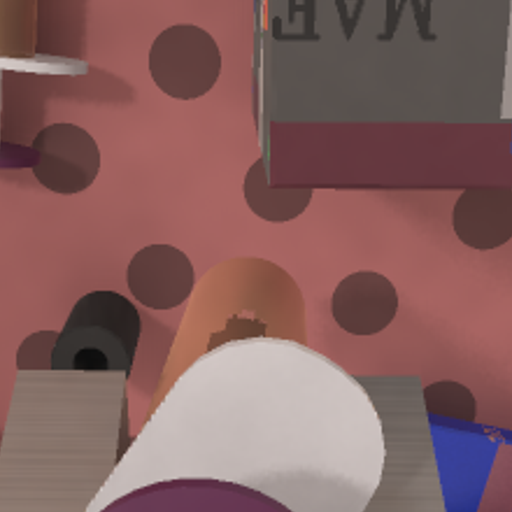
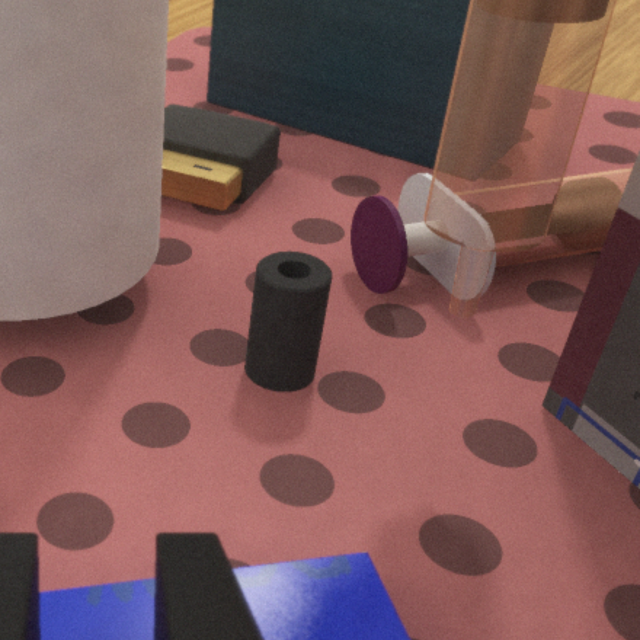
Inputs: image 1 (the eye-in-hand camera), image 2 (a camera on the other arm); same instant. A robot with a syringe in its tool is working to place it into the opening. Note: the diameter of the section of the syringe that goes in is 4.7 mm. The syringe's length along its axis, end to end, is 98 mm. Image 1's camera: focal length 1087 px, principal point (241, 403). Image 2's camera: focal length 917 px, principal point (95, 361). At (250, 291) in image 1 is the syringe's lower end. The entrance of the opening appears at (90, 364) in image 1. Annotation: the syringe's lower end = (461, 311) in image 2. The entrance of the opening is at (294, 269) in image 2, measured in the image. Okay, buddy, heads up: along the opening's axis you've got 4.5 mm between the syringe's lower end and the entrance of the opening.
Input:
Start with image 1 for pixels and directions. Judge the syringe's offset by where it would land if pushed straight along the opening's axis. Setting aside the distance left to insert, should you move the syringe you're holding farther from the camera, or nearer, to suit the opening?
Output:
Farther

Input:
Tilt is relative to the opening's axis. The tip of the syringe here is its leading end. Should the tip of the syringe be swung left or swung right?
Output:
It should be swung left.

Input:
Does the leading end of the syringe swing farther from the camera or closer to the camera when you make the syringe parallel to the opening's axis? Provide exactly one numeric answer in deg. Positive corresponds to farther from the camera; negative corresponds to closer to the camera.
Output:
-0.9
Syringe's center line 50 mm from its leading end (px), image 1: (233, 395)
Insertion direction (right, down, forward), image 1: [-0.01, -0.35, 0.94]
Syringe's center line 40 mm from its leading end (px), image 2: (530, 45)
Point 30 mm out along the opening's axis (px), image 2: (318, 103)
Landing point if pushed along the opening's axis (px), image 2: (455, 334)
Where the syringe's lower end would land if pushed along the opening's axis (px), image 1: (250, 283)

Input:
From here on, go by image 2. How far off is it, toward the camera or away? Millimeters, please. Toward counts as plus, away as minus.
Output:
+10.9 mm

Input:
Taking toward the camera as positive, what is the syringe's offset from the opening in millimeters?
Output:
10.9 mm
